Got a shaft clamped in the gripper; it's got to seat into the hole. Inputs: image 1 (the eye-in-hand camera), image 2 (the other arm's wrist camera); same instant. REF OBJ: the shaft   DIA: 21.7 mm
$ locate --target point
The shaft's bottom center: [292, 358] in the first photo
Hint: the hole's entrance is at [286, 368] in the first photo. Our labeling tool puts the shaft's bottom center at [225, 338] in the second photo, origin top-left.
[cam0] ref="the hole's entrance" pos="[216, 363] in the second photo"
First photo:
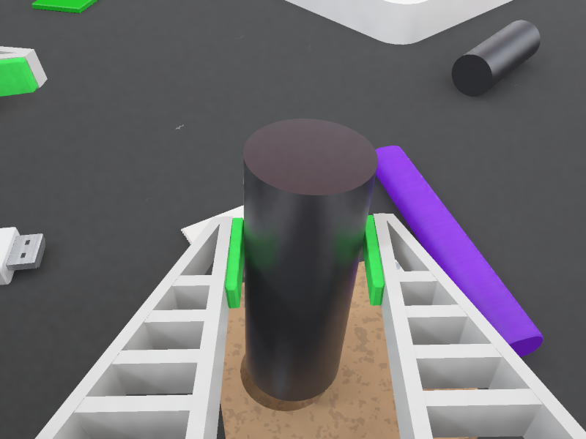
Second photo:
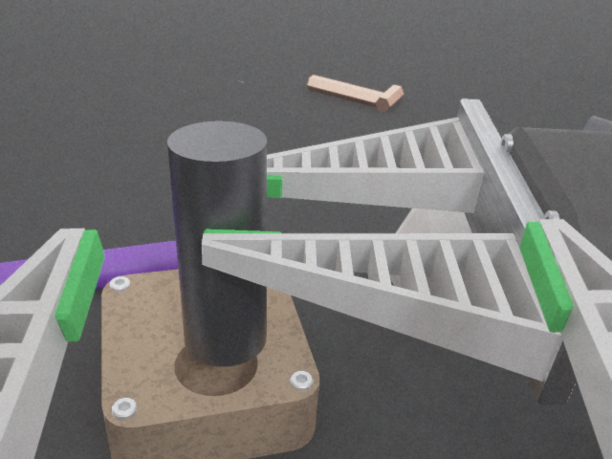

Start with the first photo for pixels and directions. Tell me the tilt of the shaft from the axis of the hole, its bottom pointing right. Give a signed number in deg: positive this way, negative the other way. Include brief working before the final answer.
Bottom at [292, 358]
50 mm back along its center line: [307, 188]
If it were straight, that would be at [292, 191]
The difference has a component of 15.5 px right
At about 5.91 px/mm, that's 15.5 / 5.91 = 2.6 mm
Its top leans asin(2.6 / 50) = 3° that way, so its bottom points left
Answer: -3

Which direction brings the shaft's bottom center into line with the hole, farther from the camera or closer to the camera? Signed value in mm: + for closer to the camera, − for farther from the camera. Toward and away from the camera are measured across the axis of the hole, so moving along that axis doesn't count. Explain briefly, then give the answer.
The first photo: bottom at [292, 358], hole at [286, 368]
The second photo: bottom at [225, 338], hole at [216, 363]
Let g be the gap along the axis, d the offset away from the first photo's camera, and s the offset to the right in the first photo
s ≈ 1.5 mm
In the first photo it looks 2.2 mm out along the axis: 0.53 g + 0.85 d - 0.01 s = 2.2
In the second photo it looks 6.6 mm out along the axis: 0.69 g + 0.07 d + 0.72 s = 6.6
Solving: g = 8.3 mm, d = -2.5 mm
Answer: -2.5

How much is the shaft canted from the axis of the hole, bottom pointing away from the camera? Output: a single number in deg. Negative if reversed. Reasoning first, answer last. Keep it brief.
If it were straight, the shaft would be seen about 33° from end-on
It's seen about 34° from end-on
Its top leans 34 - 33 = 1° farther from the camera, so its bottom points closer to the camera
Answer: -1

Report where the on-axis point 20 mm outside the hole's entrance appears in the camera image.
[285, 318]

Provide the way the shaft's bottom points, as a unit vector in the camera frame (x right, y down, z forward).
[-0.06, 0.75, 0.66]

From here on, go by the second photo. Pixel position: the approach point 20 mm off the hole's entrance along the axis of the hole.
[214, 308]

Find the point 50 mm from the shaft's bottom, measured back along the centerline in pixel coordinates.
[218, 169]

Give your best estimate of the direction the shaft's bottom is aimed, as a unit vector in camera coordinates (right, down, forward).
[-0.03, 0.85, 0.52]

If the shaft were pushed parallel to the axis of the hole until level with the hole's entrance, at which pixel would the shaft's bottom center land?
[226, 359]

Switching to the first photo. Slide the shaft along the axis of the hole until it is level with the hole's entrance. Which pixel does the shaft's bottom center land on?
[292, 377]
